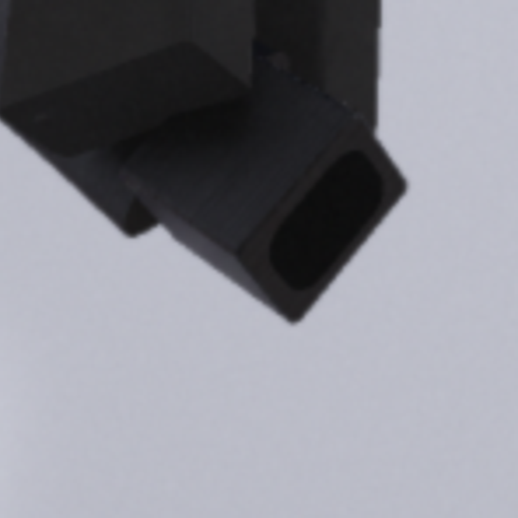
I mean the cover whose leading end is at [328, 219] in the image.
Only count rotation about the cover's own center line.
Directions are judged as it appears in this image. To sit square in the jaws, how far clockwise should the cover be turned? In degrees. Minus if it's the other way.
-10

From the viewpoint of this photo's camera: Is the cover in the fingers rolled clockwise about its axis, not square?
yes

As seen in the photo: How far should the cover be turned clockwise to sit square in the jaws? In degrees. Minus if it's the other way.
-10
